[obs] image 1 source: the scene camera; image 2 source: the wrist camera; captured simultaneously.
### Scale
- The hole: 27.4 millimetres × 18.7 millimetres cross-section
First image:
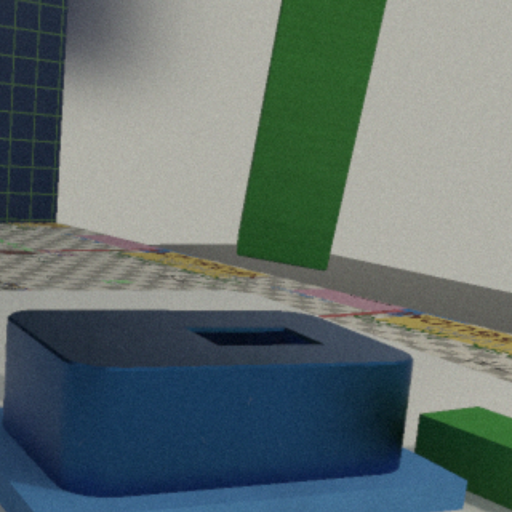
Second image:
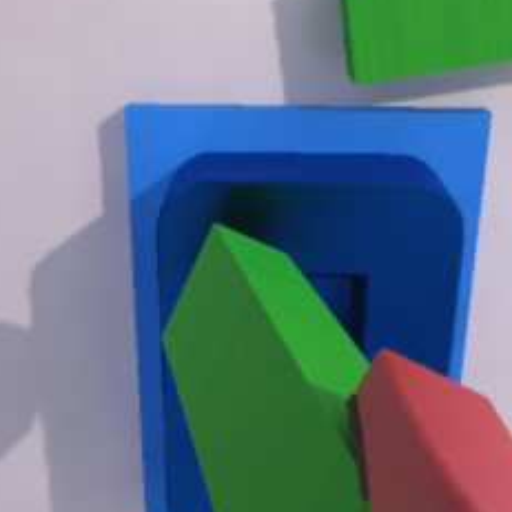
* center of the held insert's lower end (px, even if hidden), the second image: [223, 294]
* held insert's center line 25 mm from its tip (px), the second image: [247, 343]
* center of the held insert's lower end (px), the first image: [280, 255]
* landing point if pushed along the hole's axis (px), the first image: [274, 320]
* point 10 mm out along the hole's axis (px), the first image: [257, 296]
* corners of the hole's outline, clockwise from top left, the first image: [188, 328], [283, 327], [319, 343], [220, 344]
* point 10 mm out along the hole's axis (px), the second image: [318, 358]
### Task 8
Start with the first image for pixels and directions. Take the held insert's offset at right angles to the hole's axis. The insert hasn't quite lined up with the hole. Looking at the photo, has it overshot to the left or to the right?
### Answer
It has overshot to the right.
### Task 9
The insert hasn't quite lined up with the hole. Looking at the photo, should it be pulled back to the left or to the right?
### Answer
It should be pulled back to the left.
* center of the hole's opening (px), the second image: [316, 339]
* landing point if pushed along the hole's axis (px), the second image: [226, 265]
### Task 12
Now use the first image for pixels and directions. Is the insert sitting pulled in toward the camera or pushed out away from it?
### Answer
Pushed out away from the camera, 24.5 mm.
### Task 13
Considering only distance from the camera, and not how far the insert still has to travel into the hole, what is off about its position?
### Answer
It is too far from the camera
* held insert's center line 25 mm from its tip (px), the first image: [299, 164]
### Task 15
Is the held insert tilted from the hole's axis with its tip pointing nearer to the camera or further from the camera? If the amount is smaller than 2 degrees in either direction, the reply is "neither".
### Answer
further
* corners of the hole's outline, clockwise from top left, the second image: [273, 277], [363, 278], [356, 398], [271, 397]
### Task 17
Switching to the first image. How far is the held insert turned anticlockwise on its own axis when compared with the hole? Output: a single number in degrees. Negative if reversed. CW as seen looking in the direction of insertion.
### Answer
-26
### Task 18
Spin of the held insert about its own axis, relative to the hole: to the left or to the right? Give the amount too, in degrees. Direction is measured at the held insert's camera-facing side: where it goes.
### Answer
26 degrees left
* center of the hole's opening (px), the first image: [253, 335]
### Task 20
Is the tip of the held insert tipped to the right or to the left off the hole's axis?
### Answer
left
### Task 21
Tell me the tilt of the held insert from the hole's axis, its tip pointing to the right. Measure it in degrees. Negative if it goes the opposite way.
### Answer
-6
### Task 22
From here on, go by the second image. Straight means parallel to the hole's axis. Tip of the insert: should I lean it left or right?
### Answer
Right.
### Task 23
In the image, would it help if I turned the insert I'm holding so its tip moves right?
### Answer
Yes
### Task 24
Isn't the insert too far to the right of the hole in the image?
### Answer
No
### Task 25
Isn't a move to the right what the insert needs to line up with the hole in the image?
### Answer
Yes
